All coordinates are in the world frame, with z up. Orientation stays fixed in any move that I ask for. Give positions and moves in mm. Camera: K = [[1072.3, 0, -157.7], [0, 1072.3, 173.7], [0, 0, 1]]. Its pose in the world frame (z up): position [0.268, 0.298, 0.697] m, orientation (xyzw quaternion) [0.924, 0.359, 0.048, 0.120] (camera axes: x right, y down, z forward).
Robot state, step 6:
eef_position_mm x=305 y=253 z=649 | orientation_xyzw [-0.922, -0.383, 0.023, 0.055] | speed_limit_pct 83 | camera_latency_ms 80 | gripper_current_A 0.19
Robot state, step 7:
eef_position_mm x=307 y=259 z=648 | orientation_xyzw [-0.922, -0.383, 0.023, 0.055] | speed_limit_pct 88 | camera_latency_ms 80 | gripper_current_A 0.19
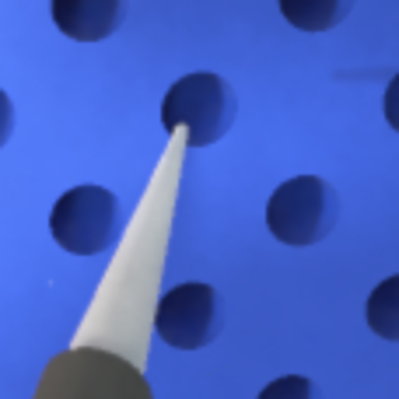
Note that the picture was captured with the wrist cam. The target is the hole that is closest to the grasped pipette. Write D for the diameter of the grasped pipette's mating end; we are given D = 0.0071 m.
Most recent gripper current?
0.19 A

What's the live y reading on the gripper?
259 mm

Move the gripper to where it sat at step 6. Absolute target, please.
x=305 y=253 z=649

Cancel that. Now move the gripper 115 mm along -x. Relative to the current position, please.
x=-115 y=0 z=0
